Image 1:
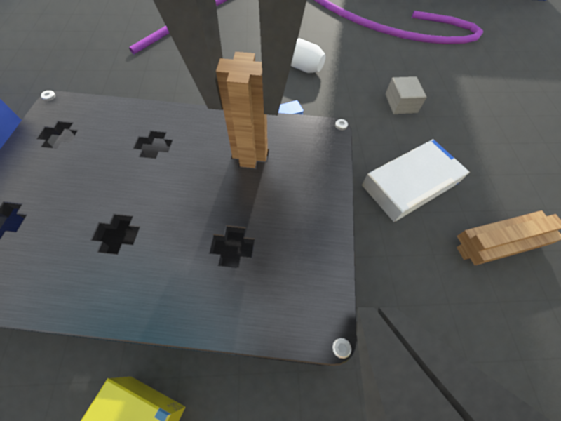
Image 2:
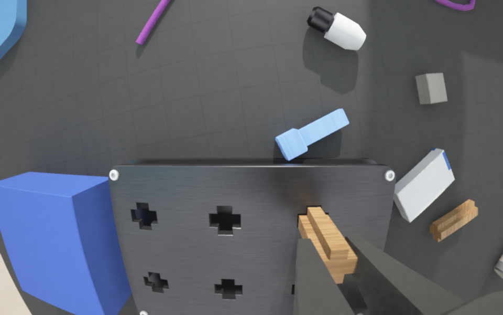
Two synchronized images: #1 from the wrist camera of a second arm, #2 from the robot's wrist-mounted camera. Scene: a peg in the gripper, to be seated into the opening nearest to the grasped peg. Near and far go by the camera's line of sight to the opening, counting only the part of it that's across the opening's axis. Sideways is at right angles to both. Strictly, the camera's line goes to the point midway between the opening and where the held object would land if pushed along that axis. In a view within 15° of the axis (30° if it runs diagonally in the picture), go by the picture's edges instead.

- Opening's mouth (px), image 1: (250, 153)
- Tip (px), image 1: (250, 154)
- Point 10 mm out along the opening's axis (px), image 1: (248, 139)
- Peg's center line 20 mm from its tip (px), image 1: (246, 122)
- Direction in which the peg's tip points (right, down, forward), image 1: [-0.03, 0.48, 0.88]
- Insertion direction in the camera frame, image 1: [-0.03, 0.48, 0.88]
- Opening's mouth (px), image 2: (312, 220)
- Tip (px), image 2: (313, 221)
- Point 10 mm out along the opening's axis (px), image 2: (317, 228)
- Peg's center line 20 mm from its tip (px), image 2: (321, 238)
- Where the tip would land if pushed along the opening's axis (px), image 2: (312, 220)
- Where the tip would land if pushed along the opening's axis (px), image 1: (250, 154)
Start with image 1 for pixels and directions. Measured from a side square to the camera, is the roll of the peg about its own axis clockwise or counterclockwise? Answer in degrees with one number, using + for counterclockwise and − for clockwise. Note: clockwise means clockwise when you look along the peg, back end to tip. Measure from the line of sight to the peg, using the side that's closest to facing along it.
-13
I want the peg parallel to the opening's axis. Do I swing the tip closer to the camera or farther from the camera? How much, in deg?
0°
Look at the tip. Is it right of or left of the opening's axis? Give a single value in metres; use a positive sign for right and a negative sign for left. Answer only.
-0.0001
